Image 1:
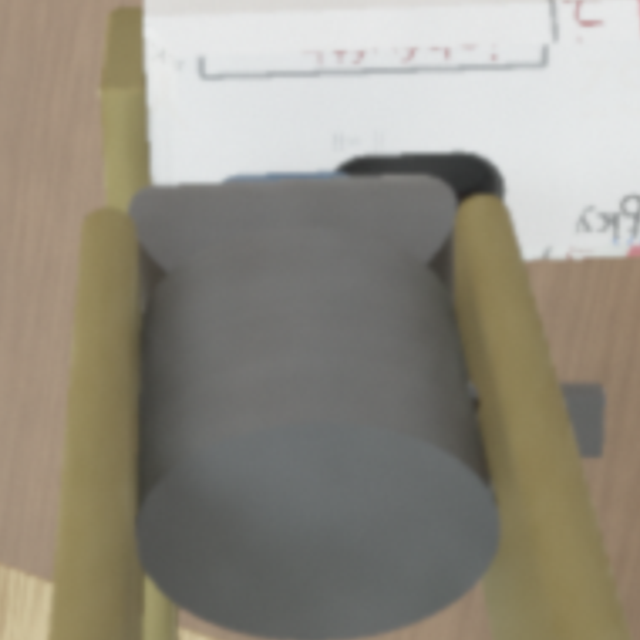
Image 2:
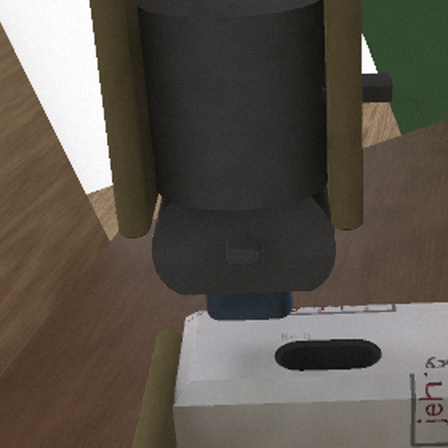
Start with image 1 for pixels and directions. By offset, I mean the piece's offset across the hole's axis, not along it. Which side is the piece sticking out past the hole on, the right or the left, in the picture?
left
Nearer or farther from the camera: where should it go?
farther
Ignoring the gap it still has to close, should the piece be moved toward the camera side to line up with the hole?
No
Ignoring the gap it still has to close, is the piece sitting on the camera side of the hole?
Yes
